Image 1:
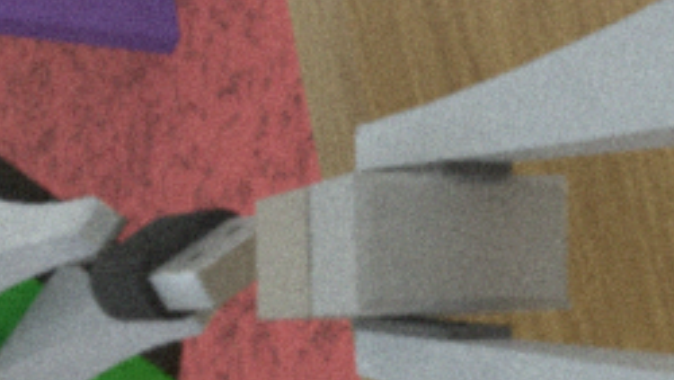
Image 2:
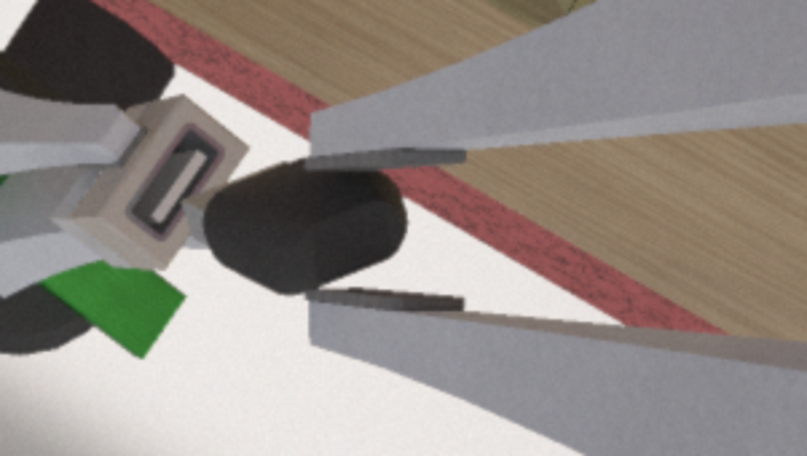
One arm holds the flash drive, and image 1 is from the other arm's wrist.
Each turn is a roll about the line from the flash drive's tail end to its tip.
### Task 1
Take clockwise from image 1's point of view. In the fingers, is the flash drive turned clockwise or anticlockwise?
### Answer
clockwise

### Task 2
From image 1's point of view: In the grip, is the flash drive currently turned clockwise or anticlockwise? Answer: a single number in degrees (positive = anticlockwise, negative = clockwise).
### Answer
-21

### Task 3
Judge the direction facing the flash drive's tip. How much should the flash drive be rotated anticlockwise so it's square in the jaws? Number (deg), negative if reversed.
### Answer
21

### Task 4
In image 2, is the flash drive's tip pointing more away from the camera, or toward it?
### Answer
away

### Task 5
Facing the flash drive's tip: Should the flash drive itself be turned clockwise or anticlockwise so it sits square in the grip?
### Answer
anticlockwise
